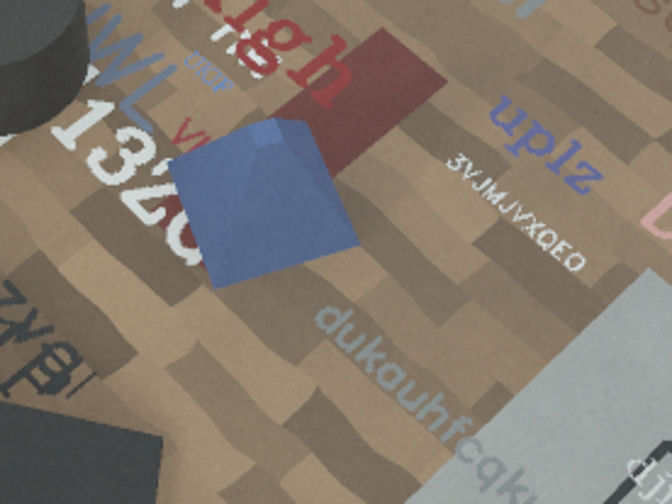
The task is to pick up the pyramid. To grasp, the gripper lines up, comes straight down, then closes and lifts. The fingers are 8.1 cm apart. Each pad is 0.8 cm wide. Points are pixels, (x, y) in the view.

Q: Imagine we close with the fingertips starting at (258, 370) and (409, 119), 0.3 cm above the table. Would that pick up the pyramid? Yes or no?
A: No
